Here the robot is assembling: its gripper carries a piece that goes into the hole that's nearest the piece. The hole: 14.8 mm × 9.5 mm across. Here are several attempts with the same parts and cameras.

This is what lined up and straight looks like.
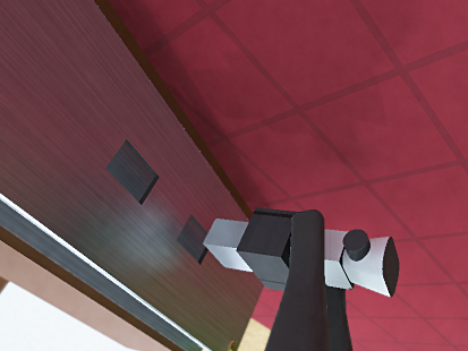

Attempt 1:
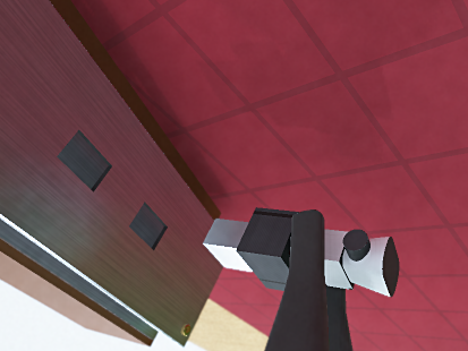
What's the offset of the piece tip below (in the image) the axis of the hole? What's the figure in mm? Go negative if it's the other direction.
1.2
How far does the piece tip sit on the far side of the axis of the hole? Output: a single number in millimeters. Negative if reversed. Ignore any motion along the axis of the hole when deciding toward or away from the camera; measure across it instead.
-1.5
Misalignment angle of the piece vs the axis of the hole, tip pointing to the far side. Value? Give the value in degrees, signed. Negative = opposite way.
2.1
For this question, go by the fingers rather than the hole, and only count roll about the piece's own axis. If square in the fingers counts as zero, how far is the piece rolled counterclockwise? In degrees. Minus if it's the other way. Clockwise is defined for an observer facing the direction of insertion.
0.0
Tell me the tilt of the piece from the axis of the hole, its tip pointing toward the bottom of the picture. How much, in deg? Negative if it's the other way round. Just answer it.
1.9
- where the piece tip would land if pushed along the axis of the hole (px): (145,229)

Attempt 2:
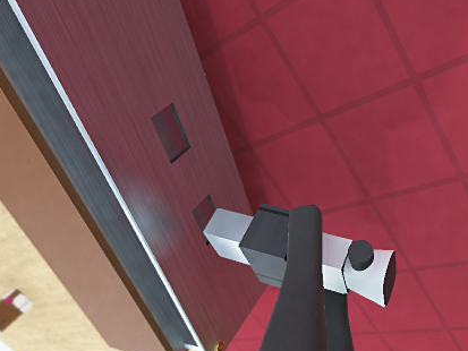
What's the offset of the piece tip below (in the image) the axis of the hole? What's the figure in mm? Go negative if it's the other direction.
3.4
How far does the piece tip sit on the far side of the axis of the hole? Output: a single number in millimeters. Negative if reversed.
-9.3
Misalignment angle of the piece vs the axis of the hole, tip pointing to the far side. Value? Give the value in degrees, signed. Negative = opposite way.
-5.9
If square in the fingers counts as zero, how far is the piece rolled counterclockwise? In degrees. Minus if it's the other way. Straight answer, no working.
-0.1
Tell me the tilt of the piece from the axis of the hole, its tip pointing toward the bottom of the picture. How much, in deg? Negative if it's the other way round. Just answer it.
-5.6
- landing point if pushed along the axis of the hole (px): (187,227)

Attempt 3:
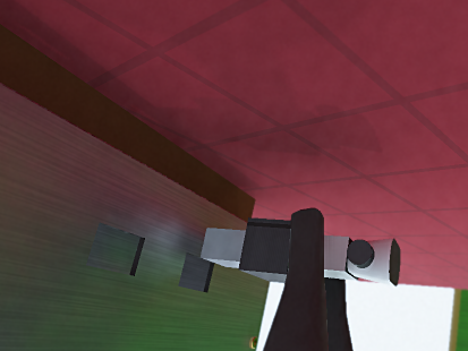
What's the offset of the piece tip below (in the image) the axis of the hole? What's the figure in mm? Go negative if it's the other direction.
-8.0
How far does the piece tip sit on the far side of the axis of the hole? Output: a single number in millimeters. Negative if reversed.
0.6
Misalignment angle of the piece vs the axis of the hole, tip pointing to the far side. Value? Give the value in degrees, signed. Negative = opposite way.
-2.5
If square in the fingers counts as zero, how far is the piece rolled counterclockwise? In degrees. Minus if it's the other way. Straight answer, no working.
18.4
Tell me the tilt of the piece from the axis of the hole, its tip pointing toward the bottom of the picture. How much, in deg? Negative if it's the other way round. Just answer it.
1.7
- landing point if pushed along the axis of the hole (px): (203,246)

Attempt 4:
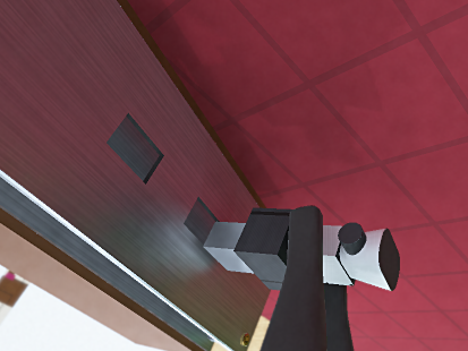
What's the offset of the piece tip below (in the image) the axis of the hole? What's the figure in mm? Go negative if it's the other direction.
5.9
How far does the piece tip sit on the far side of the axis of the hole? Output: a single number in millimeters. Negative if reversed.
6.1
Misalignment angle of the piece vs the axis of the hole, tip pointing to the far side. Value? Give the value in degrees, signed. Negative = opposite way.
1.9
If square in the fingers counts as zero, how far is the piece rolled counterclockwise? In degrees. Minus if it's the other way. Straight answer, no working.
0.0
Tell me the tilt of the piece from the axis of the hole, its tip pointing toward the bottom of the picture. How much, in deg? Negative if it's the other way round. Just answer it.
1.7
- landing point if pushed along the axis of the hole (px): (214,245)

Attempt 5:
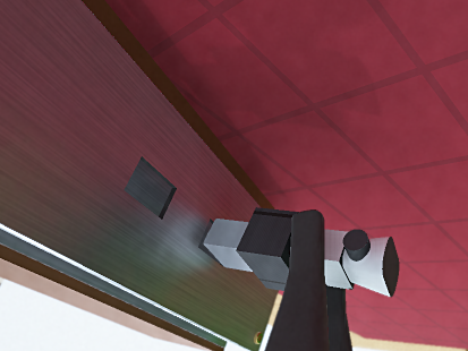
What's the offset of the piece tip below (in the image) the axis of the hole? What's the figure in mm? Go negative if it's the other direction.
-0.1
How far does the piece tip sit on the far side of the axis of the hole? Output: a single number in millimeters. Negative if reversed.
-1.8
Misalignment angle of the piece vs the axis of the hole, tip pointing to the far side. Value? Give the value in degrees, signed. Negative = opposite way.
0.0
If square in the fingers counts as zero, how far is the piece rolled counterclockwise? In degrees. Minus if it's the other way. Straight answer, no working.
0.0
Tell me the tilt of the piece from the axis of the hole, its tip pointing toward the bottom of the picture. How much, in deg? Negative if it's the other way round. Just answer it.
0.0
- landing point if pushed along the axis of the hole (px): (213,242)

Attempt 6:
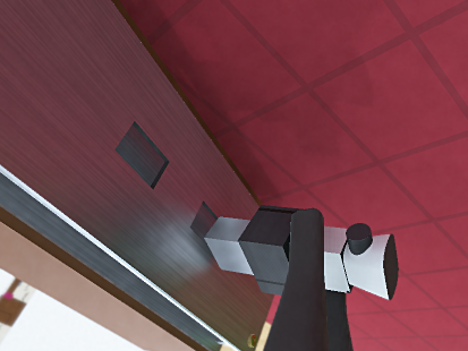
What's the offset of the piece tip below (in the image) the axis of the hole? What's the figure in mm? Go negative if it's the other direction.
4.4
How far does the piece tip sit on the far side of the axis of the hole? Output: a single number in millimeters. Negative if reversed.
2.0
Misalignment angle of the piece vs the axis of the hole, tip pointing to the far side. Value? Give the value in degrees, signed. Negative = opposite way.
-1.2
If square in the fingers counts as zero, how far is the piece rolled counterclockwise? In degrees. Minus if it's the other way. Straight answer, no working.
-12.0
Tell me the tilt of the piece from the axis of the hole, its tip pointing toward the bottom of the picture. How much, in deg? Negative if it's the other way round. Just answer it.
-3.6
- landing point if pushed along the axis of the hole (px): (212,242)

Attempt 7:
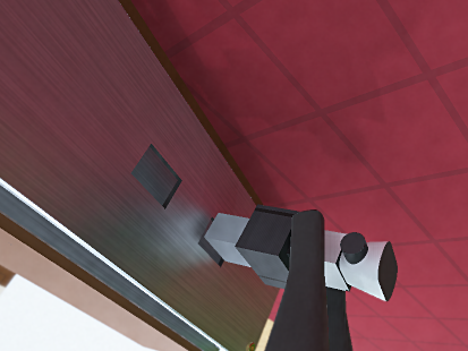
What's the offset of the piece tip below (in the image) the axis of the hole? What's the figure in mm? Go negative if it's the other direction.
-1.8
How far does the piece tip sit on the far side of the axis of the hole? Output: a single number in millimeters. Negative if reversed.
-1.0
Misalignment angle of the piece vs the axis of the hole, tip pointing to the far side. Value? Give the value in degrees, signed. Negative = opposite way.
1.1
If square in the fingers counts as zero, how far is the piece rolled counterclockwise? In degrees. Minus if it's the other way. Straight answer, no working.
0.0
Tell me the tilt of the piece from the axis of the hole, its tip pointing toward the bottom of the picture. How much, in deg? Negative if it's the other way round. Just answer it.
-2.5
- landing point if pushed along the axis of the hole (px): (215,236)
